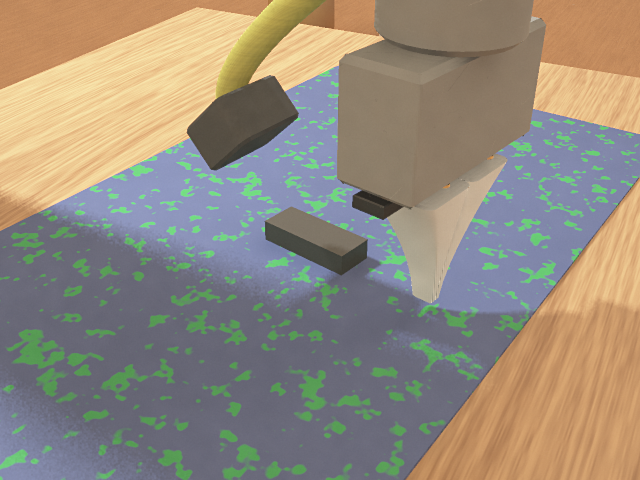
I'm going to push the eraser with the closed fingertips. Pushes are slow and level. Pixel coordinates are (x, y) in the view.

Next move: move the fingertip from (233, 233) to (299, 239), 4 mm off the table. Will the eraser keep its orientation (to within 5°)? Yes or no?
No
